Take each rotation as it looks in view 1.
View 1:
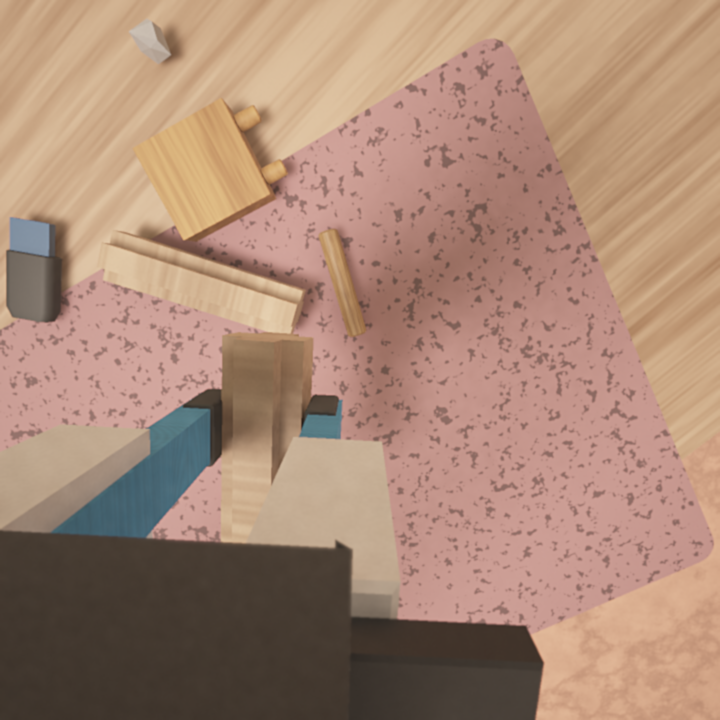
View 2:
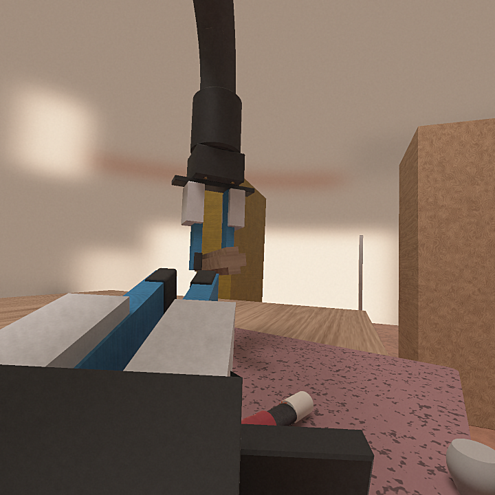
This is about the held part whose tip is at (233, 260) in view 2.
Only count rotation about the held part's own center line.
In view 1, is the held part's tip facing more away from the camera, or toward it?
Away
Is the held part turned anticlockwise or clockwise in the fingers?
Clockwise
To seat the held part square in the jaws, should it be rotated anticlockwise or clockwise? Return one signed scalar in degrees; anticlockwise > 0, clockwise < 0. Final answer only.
7.6
